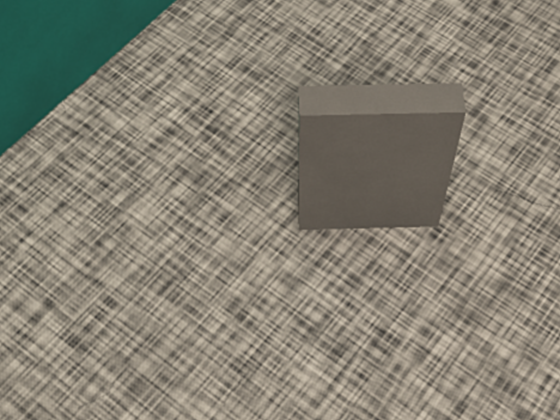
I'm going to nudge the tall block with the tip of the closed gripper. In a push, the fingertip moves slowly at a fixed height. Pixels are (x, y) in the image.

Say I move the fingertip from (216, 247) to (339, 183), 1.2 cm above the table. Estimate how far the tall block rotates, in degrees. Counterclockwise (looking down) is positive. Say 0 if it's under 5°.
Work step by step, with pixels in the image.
In the image, it goes mostly right.
The center of mass is at (374, 162). Projected to the push's height, it's at (369, 200).
The push's line passes above the center of mass.
Pushing right, above the center of mass, turns it clockwise.
Answer: -18
